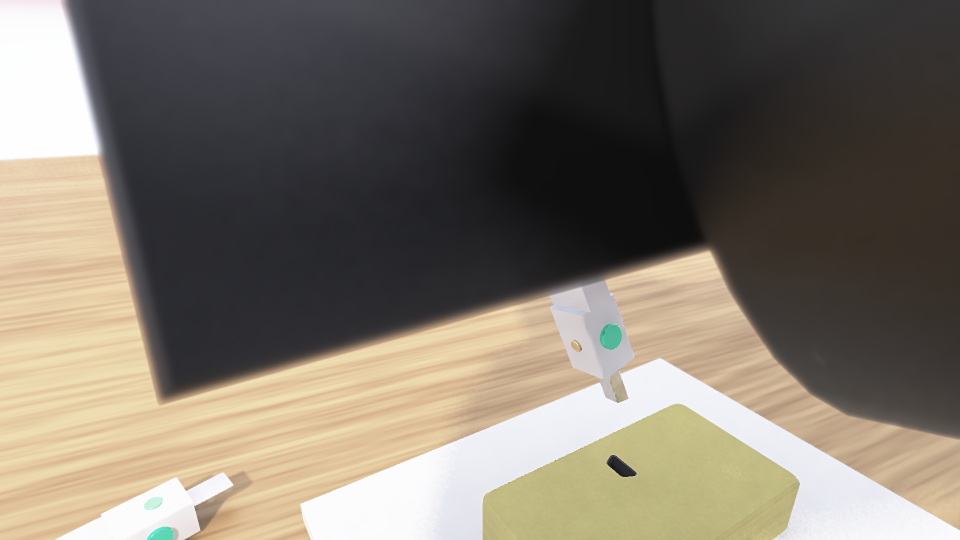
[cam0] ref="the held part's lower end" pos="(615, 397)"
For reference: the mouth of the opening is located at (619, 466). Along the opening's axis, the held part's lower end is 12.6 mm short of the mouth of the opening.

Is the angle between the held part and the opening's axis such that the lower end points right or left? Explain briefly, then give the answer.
Lower end at (615, 397)
20 mm back along its center line: (583, 307)
If it were straight, that would be at (627, 303)
The difference has a component of 43.1 px left
At about 5.75 px/mm, that's 43.1 / 5.75 = 7.5 mm
Its back end leans asin(7.5 / 20) = 22° that way, so its lower end points right
Answer: Right
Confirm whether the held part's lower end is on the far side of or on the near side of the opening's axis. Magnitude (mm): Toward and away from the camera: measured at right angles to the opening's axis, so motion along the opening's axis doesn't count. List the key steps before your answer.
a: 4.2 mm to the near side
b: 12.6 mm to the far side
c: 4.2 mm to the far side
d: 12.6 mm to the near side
Lower end at (615, 397), opening at (619, 466)
Gap along the axis ≈ 12.6 mm
Pushed straight in, it lands at (609, 449)
Its miss has a component of 14.5 px to the far side
Scale that way ≈ 3.45 px/mm
Offset = 14.5 / 3.45 = 4.2 mm
Answer: c
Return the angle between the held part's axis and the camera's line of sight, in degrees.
56 degrees
